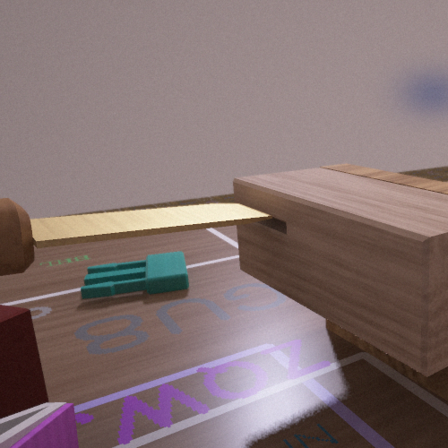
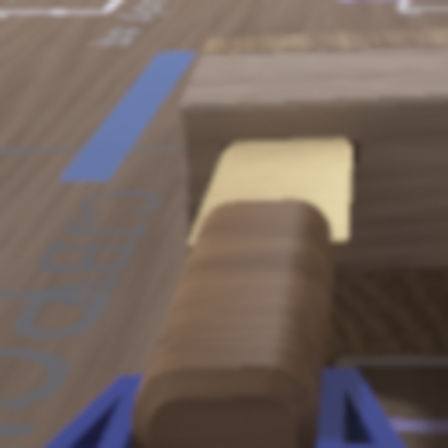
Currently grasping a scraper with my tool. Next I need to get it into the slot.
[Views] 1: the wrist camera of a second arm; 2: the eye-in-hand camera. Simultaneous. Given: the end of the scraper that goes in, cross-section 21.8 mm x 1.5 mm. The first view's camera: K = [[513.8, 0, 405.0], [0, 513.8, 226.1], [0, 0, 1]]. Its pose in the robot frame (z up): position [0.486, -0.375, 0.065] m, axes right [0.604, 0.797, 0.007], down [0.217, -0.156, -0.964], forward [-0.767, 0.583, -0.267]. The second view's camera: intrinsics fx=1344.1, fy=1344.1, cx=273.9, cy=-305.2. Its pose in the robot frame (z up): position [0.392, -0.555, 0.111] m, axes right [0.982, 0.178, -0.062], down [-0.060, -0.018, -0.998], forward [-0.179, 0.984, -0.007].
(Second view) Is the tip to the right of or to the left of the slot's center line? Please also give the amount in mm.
Left, 0.8 mm

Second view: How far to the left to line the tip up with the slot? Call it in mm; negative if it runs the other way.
-0.8

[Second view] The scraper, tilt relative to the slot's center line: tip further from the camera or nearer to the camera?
Further

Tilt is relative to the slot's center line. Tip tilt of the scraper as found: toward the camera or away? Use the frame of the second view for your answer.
As found, the tip is tilted 4.0° away from the camera.

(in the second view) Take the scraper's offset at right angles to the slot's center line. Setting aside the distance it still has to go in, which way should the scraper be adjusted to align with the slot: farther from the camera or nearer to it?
Farther

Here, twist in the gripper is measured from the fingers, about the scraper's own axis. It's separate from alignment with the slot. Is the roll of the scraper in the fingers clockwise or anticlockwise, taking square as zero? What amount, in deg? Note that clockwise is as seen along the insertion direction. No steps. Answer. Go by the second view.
0.0 deg

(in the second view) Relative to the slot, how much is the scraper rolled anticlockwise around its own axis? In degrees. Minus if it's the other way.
0.0

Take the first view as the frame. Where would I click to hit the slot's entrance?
(264, 221)

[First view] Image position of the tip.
(255, 210)

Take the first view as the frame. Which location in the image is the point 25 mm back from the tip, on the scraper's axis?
(162, 219)

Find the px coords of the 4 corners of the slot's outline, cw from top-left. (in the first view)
(244, 208), (284, 223), (285, 235), (245, 219)

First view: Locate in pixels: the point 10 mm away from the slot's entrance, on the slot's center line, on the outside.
(230, 227)

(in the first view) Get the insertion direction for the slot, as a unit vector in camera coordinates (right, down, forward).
[0.73, -0.18, 0.65]

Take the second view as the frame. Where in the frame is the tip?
(290, 142)

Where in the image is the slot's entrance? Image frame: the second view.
(291, 157)

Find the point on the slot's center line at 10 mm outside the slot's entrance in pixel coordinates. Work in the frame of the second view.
(287, 178)

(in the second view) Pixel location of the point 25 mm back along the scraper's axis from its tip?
(280, 186)

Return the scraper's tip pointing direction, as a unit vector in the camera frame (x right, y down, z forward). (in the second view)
[0.07, 0.06, 1.00]

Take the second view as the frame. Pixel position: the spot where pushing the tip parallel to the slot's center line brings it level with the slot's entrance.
(291, 137)

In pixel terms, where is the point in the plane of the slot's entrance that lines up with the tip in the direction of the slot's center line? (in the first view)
(263, 209)
